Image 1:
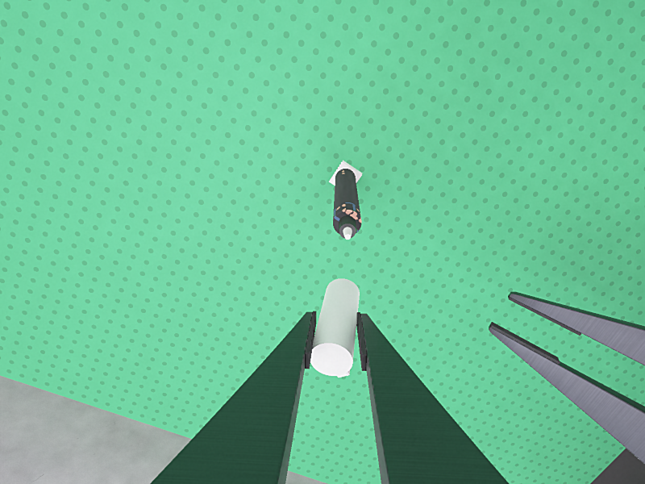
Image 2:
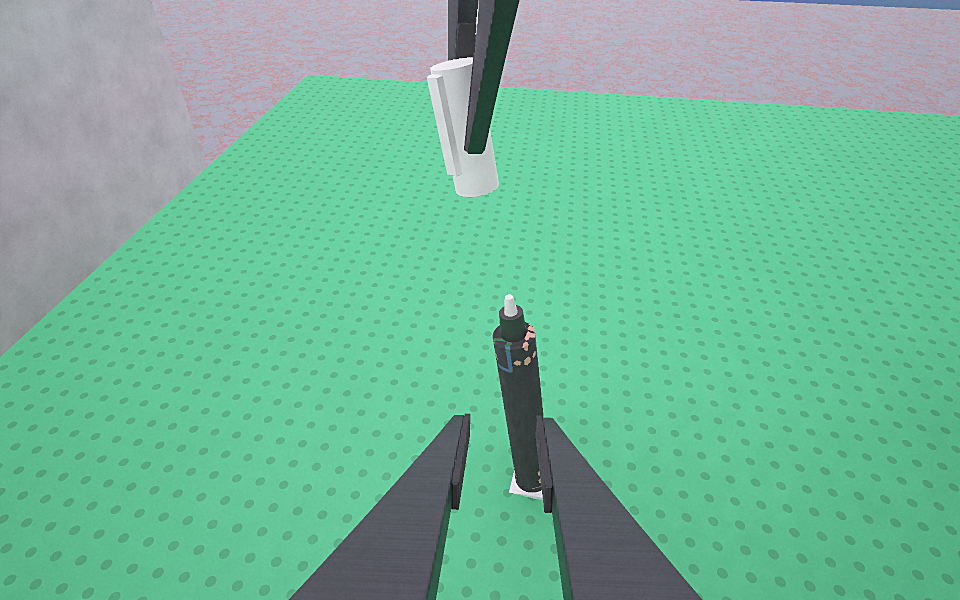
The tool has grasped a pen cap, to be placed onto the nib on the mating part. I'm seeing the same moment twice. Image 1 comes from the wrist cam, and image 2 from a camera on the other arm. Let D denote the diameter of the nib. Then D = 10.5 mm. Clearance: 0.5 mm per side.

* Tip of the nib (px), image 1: [347, 236]
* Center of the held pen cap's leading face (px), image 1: [342, 292]
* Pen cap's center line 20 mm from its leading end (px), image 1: [337, 322]
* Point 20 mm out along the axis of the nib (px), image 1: [348, 254]
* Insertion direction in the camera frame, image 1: [0.05, -0.44, 0.90]
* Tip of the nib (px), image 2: [508, 297]
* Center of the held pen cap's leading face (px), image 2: [477, 188]
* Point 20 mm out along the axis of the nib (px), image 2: [503, 253]
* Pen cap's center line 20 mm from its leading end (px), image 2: [466, 128]
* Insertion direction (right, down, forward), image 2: [0.13, 0.78, 0.62]
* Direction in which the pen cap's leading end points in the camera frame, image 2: [0.17, 0.83, 0.53]
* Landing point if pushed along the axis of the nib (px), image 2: [494, 296]
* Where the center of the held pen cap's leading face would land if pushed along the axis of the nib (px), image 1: [342, 245]
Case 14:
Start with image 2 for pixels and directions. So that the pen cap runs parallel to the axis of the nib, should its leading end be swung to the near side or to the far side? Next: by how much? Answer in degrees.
Far side, 6 degrees
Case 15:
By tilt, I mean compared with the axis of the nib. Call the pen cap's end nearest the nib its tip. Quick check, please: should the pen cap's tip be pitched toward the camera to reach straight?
No
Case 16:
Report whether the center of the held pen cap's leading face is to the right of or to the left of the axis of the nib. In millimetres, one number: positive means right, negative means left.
-5.6
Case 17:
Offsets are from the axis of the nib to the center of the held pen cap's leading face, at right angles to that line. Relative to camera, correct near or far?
Near
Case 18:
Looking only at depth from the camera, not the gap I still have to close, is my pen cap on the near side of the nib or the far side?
It's on the far side.
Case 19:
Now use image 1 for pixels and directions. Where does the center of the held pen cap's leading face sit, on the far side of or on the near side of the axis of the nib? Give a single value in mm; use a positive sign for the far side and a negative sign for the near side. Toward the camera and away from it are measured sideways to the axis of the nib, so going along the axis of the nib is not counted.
4.9
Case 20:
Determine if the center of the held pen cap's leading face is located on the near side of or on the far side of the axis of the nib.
Far side
